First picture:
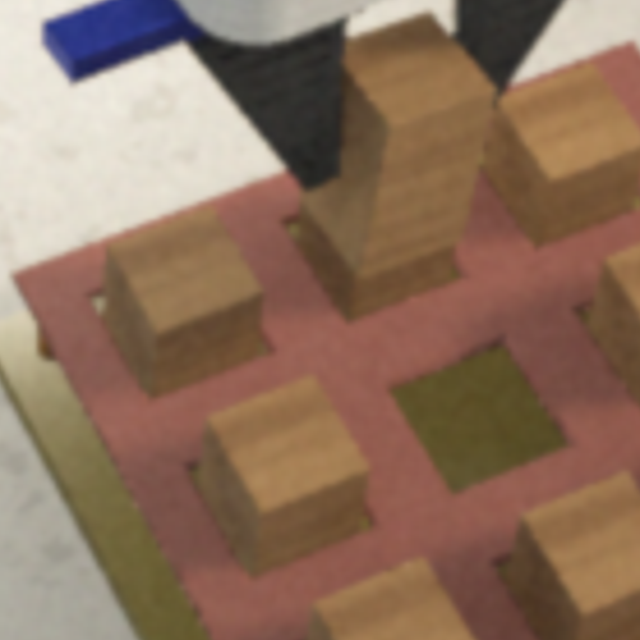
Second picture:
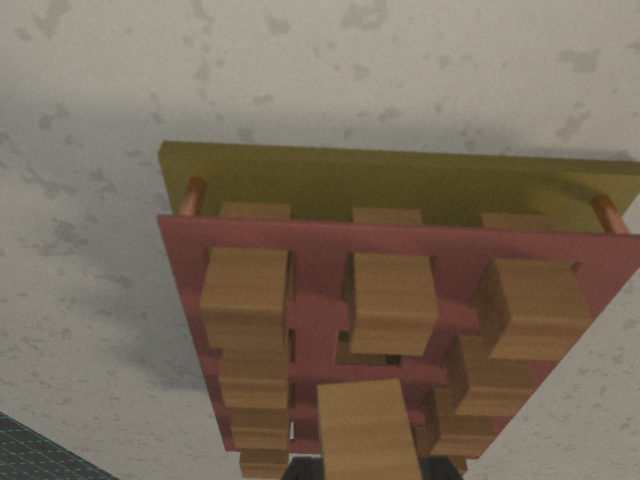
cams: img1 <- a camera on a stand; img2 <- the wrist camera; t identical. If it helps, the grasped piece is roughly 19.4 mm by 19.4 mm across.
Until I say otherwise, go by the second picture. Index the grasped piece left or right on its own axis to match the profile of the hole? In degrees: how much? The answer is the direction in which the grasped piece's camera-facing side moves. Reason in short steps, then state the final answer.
Across its tip, its midline runs from [317, 404] to [394, 398]
Matched to the hole, that would run from [317, 403] to [394, 399]
So it's rolled about 2° left
Final answer: Right, 2 degrees

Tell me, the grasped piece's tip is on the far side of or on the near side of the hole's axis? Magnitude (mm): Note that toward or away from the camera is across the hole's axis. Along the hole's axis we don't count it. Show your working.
The second picture: tip at [356, 401], hole at [370, 351]
The first picture: tip at [379, 220], hole at [479, 414]
Let g be the gap along the axis, d the offset away from the second picture's camera, and s the offset to the right in the second picture
s ≈ -4.8 mm
In the second picture it looks 12.0 mm out along the axis: 0.87 g + 0.49 d + 0.01 s = 12.0
In the first picture it looks 27.3 mm out along the axis: 0.55 g - 0.58 d + 0.61 s = 27.3
Solving: g = 28.2 mm, d = -25.4 mm
Final answer: Near side, 25.4 mm

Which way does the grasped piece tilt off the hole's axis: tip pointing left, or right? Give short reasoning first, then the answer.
Tip at [356, 401]
10 mm back along its center line: [362, 441]
If it were straight, that would be at [357, 442]
The difference has a component of 4.6 px right
At about 4.27 px/mm, that's 4.6 / 4.27 = 1.1 mm
Its back end leans asin(1.1 / 10) = 6° that way, so its tip points left
Final answer: Left

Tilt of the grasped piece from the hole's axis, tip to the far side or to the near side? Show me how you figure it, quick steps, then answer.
If it were straight, the grasped piece would be seen about 66° from end-on
It's seen about 62° from end-on
Its back end leans 66 - 62 = 4° to the near side, so its tip points to the far side
Final answer: Far side

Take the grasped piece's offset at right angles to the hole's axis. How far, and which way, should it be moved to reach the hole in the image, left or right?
4.8 mm right

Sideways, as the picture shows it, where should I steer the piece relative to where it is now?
Further right
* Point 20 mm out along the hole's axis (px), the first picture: [492, 347]
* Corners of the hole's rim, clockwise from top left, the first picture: [387, 386], [504, 339], [571, 443], [452, 492]
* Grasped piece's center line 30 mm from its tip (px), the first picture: [405, 92]
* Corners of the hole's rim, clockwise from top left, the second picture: [339, 332], [410, 334], [398, 369], [334, 366]
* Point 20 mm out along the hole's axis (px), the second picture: [374, 411]
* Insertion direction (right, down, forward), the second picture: [0.02, -0.73, 0.68]
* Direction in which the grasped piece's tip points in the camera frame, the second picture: [-0.08, -0.68, 0.73]
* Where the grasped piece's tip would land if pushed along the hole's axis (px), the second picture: [352, 307]
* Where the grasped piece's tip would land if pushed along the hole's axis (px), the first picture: [365, 318]

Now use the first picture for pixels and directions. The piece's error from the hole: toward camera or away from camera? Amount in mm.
Away from camera, 14.9 mm.

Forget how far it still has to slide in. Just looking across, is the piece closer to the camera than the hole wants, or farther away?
farther away
